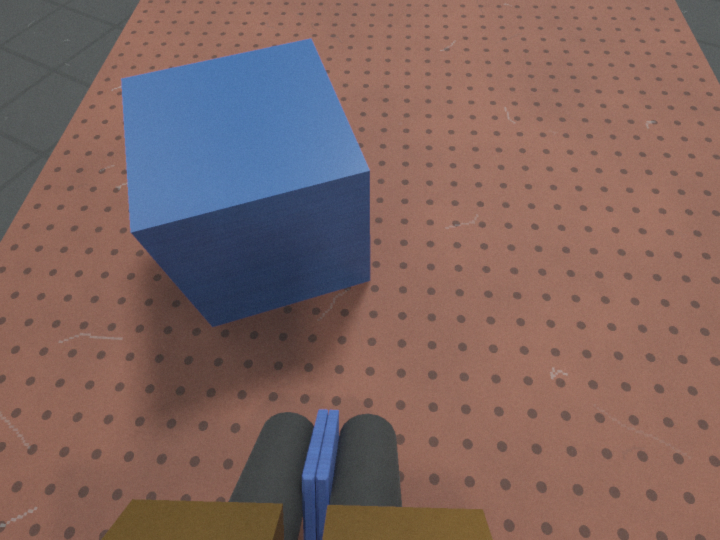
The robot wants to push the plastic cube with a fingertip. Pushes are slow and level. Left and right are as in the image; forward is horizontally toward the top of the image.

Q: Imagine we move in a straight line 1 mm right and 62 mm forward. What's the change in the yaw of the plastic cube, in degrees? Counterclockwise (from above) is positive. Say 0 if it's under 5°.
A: 22

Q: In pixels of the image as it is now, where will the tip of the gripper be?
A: (341, 220)
